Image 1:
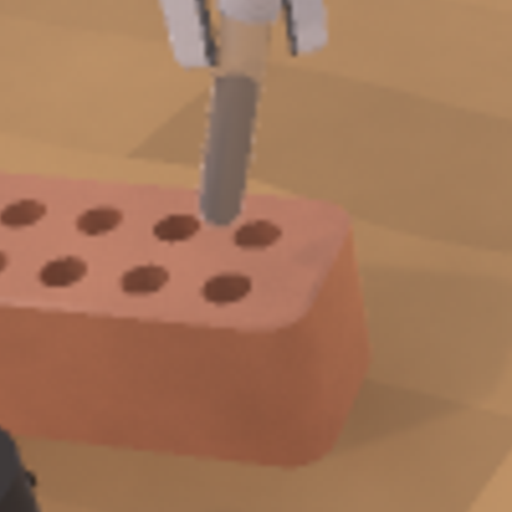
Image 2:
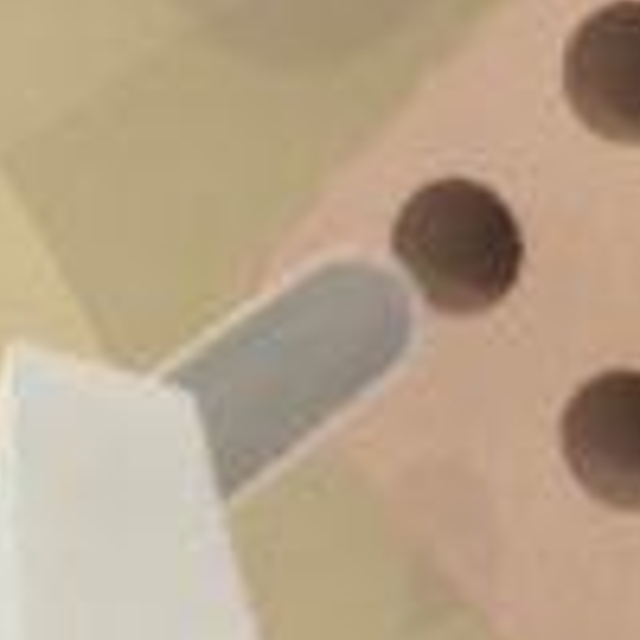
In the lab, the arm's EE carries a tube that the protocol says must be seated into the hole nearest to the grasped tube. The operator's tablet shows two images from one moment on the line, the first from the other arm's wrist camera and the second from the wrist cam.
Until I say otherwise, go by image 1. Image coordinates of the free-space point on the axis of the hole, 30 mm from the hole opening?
x=197, y=153
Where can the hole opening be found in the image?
x=226, y=288
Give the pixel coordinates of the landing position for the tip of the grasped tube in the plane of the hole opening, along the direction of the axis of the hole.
x=230, y=282
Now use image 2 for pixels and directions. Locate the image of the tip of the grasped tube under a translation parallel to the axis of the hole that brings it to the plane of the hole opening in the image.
x=472, y=266
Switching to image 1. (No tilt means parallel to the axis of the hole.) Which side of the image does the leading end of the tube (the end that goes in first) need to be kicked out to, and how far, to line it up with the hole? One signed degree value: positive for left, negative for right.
-16°
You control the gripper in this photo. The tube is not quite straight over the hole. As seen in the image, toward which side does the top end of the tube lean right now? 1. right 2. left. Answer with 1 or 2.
1
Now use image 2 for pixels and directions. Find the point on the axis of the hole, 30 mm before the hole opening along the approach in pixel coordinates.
x=245, y=306
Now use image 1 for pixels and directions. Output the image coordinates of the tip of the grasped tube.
x=217, y=225
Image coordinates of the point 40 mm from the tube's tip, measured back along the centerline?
x=245, y=30
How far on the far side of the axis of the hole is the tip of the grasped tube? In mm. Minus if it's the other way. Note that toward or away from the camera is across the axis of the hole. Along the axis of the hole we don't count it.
1.4
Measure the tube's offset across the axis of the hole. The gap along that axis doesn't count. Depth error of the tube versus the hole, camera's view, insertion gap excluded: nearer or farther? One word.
farther
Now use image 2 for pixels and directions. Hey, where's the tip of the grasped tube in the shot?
x=388, y=292
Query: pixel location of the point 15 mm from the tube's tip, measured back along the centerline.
x=258, y=390
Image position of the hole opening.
x=456, y=247
